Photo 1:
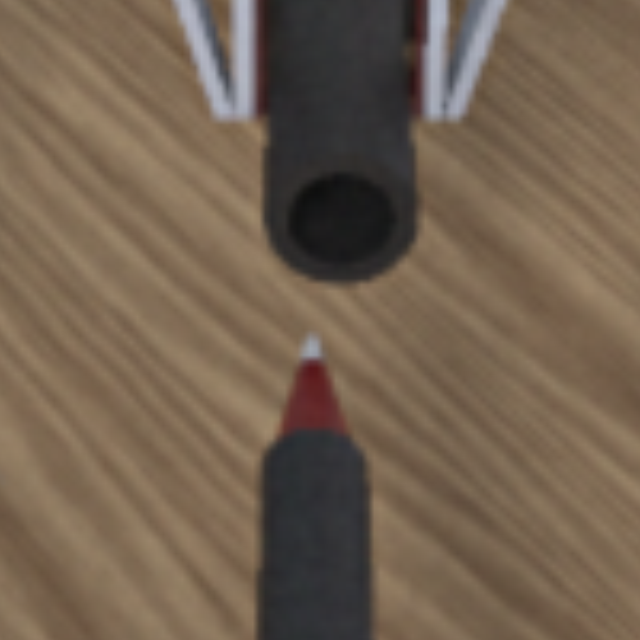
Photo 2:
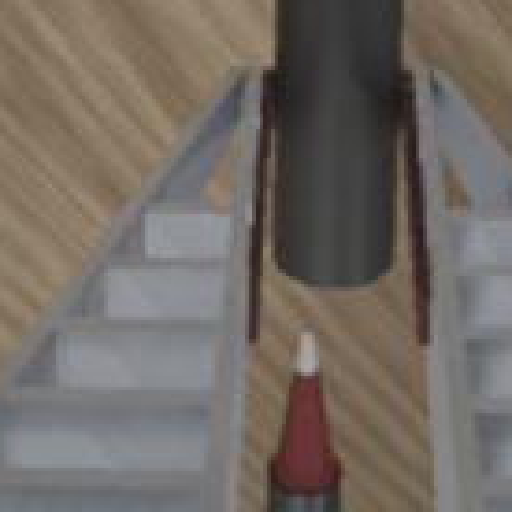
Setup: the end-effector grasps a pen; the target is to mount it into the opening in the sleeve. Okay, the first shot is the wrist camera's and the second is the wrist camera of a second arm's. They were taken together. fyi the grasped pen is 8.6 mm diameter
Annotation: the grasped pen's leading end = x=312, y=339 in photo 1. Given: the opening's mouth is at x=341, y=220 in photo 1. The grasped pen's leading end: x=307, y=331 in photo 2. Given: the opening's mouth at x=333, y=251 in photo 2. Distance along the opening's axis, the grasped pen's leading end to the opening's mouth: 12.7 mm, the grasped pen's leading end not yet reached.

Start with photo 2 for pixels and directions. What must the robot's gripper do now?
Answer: Shift the pen 2.6 mm right and 3.7 mm towards the camera. Then guide it straight in.
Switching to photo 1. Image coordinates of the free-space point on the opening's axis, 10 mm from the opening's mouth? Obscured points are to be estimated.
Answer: x=343, y=284
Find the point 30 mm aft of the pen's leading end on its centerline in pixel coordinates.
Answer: x=315, y=567
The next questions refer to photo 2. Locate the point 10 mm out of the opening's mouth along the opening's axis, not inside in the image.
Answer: x=331, y=331
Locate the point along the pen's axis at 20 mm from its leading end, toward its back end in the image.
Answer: x=304, y=482
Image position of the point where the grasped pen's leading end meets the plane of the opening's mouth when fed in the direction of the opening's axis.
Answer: x=309, y=230
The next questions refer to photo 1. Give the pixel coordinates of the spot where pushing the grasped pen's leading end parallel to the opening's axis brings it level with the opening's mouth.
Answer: x=310, y=256
